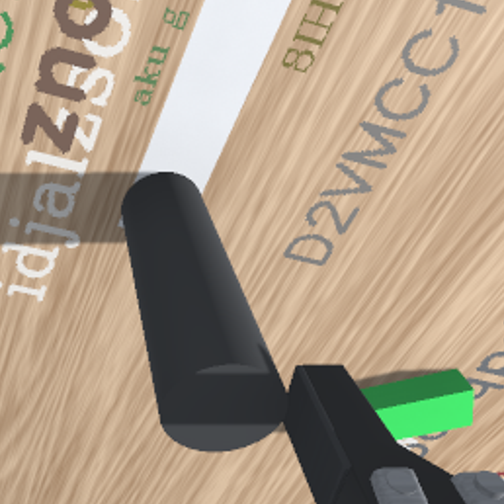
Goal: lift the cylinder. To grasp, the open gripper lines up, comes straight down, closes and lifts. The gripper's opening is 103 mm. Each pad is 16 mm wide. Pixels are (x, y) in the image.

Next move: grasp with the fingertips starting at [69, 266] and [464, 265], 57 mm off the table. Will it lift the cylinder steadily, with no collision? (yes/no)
no
